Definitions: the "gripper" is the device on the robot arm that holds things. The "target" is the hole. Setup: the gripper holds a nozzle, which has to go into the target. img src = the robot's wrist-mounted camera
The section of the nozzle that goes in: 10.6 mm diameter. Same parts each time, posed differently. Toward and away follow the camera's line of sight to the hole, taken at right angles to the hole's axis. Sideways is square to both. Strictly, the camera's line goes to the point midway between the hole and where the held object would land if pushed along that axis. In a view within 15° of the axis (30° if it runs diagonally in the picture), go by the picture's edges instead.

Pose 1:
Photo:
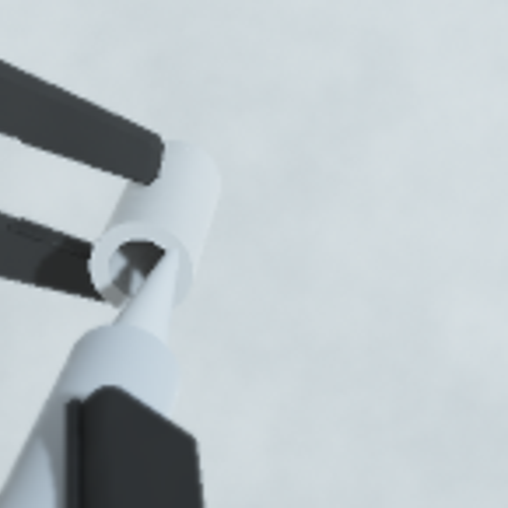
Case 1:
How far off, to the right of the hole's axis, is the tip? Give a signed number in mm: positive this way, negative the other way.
3.9

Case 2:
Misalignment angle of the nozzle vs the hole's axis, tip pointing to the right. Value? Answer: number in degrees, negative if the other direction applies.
1

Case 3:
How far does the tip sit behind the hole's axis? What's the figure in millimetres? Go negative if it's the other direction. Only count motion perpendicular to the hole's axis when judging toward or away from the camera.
-6.1
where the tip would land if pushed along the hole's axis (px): (175, 247)
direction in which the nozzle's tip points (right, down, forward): [0.24, -0.41, 0.88]

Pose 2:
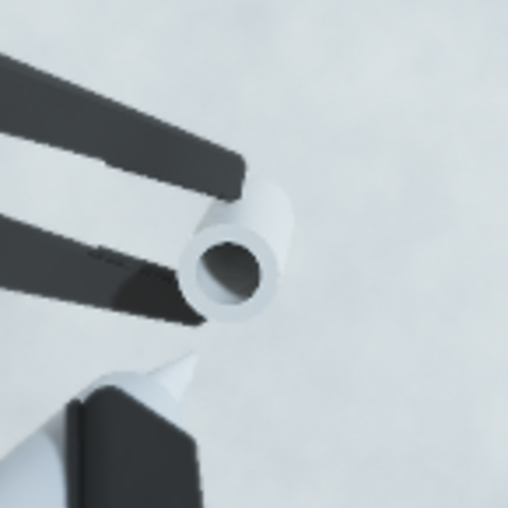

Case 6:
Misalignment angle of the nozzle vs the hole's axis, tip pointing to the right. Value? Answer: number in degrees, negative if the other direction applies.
7

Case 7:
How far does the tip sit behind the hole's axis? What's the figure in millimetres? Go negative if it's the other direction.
12.8
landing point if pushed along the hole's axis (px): (200, 340)
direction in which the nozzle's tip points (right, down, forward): [0.32, -0.14, 0.94]

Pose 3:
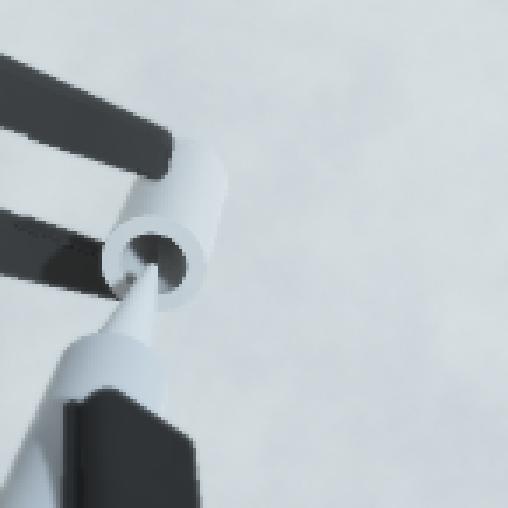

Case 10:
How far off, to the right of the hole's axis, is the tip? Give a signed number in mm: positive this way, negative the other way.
0.0

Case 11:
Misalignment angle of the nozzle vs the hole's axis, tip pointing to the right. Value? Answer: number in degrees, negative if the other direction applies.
0

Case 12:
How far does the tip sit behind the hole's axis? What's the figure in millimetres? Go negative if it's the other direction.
0.0
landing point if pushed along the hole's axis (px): (153, 264)
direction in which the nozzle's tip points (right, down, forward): [0.19, -0.38, 0.91]

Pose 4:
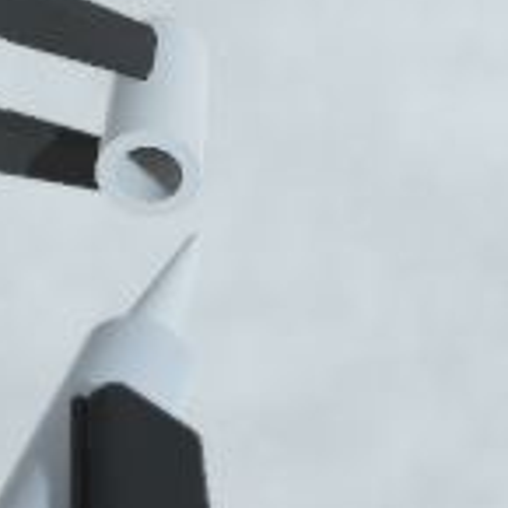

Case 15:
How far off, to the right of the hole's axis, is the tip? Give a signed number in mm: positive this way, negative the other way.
8.2

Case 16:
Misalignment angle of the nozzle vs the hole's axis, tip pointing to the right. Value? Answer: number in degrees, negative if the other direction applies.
11

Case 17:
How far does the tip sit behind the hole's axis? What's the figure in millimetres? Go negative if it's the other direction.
5.0
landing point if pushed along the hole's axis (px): (197, 204)
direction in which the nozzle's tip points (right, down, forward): [0.29, -0.44, 0.85]

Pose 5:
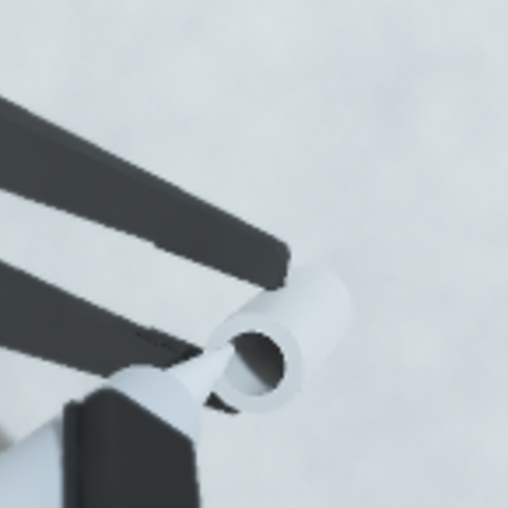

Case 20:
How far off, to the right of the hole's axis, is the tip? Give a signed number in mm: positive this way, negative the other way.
-3.1

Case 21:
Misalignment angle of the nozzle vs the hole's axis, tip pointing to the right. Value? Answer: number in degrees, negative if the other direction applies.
0

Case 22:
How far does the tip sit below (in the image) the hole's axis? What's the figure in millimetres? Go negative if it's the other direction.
-3.0
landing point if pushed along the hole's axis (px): (235, 344)
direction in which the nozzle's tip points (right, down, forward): [0.41, -0.16, 0.90]

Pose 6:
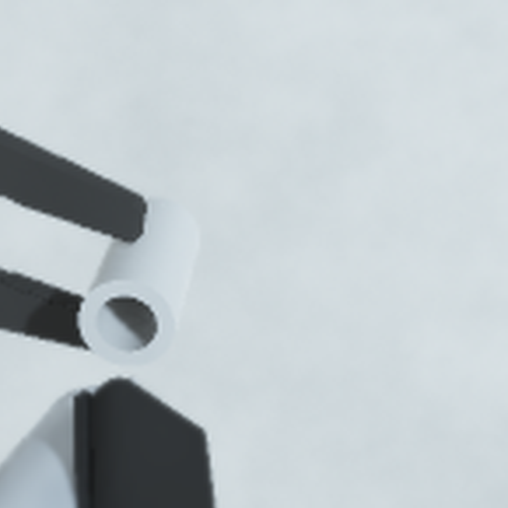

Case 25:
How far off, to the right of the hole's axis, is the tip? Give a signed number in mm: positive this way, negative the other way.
4.3

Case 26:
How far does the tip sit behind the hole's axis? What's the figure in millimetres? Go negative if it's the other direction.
2.2
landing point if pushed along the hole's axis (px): (146, 342)
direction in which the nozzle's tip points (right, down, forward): [0.17, -0.08, 0.98]

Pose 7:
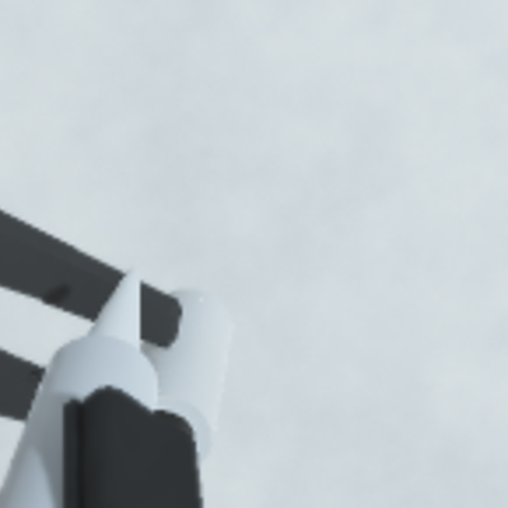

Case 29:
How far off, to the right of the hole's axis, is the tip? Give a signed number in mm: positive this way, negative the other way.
-12.4

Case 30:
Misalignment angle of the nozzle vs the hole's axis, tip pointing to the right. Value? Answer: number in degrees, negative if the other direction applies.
-2

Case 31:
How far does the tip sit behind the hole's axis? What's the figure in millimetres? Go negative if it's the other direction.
-29.4
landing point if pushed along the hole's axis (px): (133, 273)
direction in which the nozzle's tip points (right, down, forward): [0.15, -0.37, 0.92]

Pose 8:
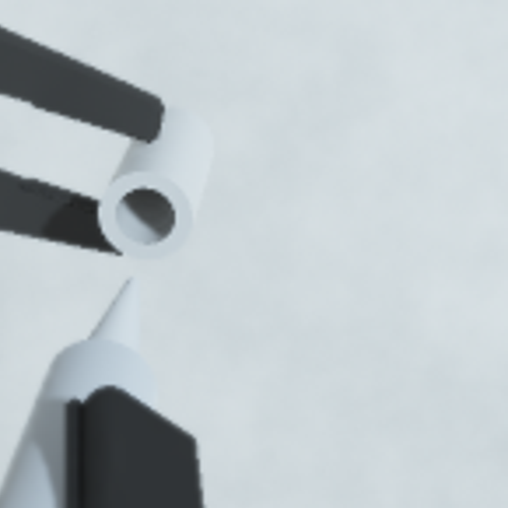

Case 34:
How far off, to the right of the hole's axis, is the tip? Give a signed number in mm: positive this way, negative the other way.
2.2

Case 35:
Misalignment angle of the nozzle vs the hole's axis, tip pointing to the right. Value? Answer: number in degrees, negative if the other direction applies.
-2

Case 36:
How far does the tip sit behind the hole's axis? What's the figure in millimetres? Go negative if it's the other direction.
0.9
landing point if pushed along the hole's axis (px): (155, 225)
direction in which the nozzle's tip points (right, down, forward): [0.15, -0.35, 0.93]
